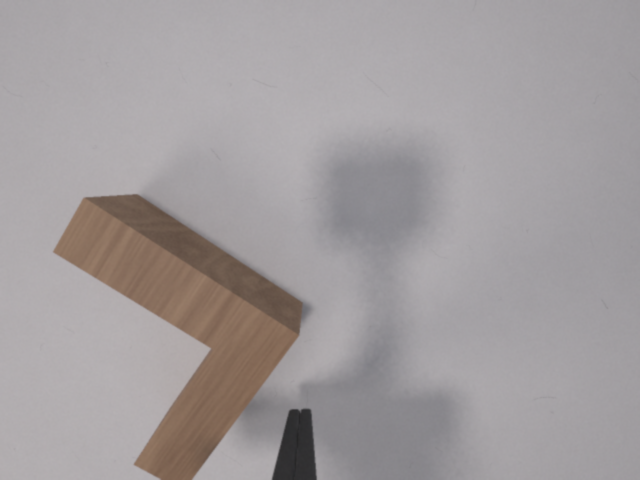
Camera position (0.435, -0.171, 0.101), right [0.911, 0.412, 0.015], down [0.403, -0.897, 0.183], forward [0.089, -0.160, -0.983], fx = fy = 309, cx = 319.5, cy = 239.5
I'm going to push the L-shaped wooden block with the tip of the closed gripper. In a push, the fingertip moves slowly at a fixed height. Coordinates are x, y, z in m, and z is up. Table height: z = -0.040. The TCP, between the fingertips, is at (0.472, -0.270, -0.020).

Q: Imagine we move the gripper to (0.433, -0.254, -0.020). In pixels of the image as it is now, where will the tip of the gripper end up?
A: (231, 360)

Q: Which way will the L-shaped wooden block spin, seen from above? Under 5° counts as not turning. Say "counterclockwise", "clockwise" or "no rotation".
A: no rotation
